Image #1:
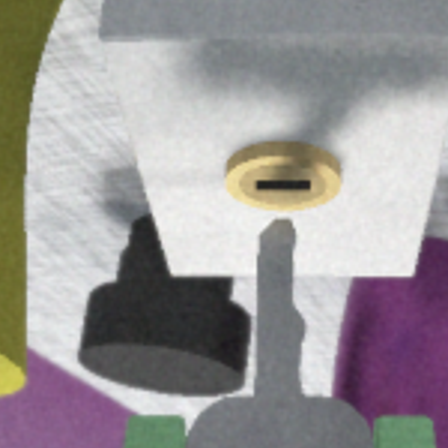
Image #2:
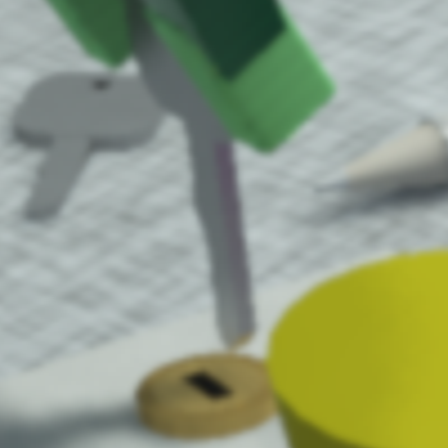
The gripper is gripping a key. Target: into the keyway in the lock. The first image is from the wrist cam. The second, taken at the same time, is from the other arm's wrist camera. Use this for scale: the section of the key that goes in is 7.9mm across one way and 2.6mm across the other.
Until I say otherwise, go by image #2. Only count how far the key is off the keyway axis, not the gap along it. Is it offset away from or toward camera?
Away

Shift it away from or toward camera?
Toward

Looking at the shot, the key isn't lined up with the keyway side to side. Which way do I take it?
Left

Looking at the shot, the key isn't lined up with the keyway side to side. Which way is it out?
Right

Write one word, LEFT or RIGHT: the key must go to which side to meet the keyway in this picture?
LEFT
